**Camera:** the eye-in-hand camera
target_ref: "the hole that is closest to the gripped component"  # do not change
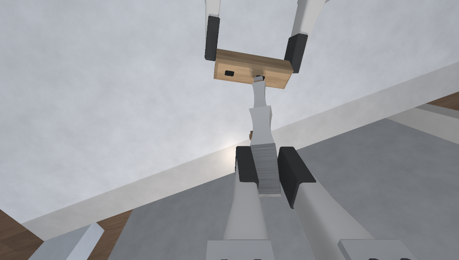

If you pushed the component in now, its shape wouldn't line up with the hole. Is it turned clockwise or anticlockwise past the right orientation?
It's turned anticlockwise past it.
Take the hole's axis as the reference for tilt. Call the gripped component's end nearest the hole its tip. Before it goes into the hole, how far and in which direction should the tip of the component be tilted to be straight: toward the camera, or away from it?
10° away from the camera
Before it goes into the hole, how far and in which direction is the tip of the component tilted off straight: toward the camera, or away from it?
10° toward the camera
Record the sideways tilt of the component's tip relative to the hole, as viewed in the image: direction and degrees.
Right, 5°
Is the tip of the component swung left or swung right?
It's swung right.
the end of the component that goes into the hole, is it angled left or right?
right
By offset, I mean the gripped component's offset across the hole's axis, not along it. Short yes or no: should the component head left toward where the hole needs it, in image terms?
No
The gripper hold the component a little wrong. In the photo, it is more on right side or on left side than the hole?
Left side
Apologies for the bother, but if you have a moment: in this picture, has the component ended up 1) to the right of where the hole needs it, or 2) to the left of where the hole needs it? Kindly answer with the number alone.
2
